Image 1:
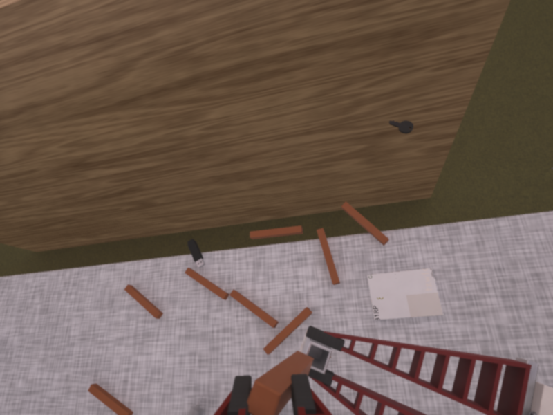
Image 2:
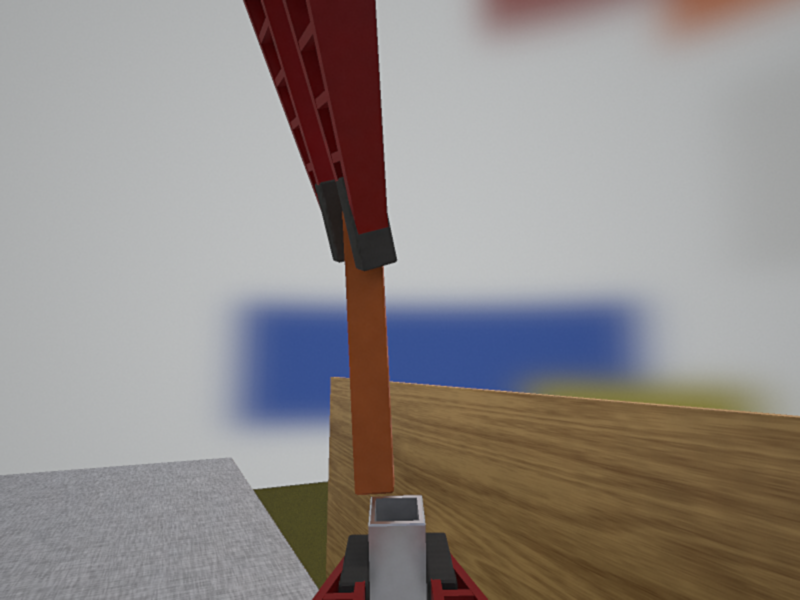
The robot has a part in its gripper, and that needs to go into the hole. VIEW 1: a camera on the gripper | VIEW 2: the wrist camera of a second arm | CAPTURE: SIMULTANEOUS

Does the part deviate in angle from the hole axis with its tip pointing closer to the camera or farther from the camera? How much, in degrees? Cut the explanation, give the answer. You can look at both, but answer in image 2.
Closer, 10.1°
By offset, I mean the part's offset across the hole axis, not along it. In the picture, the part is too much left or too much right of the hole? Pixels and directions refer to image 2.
Too much left
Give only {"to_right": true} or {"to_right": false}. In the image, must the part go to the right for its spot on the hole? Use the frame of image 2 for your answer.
{"to_right": true}
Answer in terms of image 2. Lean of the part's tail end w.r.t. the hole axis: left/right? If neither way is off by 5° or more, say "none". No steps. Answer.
none
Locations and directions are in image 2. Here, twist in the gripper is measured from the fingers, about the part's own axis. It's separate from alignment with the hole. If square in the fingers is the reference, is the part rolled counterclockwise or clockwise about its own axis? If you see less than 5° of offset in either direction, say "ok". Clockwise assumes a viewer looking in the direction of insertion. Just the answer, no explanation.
Clockwise
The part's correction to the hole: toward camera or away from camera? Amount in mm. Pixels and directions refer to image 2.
Toward camera, 7.4 mm.
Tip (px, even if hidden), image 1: (302, 362)
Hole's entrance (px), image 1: (317, 357)
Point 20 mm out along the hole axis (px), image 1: (319, 364)
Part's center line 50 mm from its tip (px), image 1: (285, 380)
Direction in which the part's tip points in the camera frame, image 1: [0.24, 0.28, 0.93]
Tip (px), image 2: (375, 488)
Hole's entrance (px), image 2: (396, 509)
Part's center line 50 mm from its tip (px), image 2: (367, 312)
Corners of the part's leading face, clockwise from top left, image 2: (360, 484), (392, 482), (391, 493), (357, 495)
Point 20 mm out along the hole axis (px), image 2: (395, 436)
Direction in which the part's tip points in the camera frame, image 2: [0.05, 1.00, -0.07]
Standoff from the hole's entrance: 2.0 mm
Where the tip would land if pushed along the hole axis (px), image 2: (375, 495)
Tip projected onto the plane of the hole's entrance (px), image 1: (302, 362)
